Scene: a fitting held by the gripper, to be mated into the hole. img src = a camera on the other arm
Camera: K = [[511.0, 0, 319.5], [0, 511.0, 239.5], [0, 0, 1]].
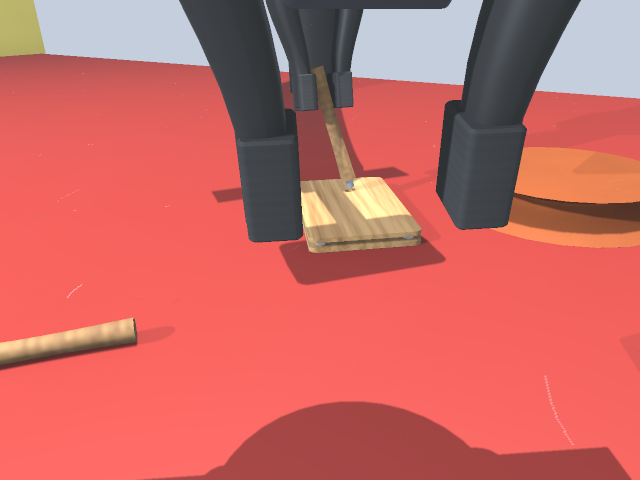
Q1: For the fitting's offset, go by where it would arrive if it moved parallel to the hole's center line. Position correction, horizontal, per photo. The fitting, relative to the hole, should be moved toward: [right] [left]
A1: Left
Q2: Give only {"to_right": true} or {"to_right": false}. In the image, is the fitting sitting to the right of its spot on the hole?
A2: {"to_right": true}
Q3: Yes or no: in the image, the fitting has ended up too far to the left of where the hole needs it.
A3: No
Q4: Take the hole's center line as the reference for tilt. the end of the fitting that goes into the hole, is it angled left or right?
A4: right
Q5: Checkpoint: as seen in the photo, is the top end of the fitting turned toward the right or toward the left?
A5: left
